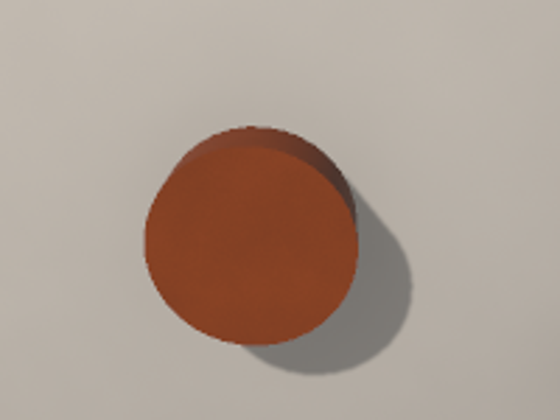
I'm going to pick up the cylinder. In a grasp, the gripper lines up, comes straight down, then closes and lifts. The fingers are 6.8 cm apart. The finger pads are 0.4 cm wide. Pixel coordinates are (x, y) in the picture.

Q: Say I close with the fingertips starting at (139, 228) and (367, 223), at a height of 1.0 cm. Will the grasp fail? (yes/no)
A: no
